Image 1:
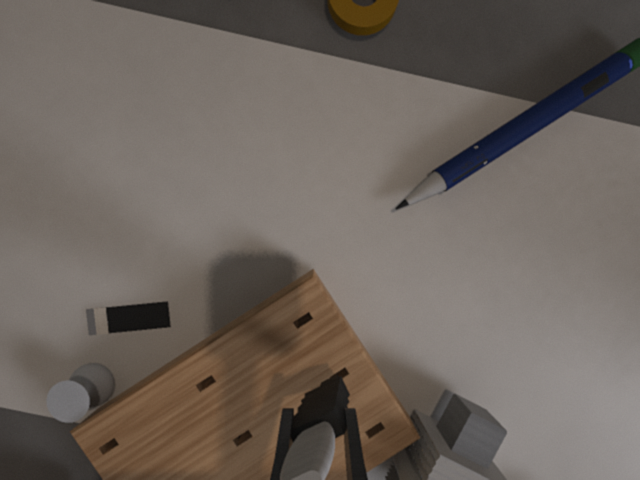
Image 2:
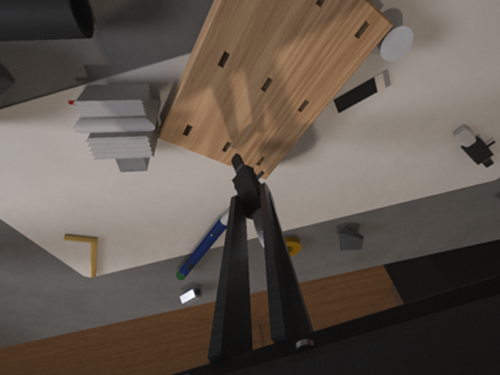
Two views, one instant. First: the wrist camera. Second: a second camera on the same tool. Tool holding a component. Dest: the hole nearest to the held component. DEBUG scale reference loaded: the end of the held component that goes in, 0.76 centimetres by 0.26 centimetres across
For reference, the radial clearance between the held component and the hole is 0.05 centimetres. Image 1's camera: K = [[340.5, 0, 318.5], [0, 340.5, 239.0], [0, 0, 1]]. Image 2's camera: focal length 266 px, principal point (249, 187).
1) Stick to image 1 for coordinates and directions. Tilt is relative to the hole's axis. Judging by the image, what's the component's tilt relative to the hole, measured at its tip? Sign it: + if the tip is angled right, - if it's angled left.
6.3°

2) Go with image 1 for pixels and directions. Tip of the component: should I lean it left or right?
Left.

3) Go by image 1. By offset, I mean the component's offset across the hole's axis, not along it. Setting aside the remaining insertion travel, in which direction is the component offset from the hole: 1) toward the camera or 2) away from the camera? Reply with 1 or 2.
1

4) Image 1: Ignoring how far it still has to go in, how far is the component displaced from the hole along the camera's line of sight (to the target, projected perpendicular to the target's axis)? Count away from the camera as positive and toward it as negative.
-3.4 mm

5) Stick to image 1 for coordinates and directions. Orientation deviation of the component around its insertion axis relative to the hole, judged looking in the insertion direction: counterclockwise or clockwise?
clockwise

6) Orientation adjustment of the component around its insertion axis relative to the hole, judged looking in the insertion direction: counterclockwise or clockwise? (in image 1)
counterclockwise

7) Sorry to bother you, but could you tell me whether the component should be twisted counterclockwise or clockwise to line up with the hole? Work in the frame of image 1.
Counterclockwise

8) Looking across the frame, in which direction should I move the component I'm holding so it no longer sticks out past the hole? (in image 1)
To the right.

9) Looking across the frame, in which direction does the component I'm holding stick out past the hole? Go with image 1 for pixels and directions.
To the left.

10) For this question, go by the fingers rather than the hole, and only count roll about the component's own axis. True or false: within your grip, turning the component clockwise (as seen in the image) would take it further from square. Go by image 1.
False

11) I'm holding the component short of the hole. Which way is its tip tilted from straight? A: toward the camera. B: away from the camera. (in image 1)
B
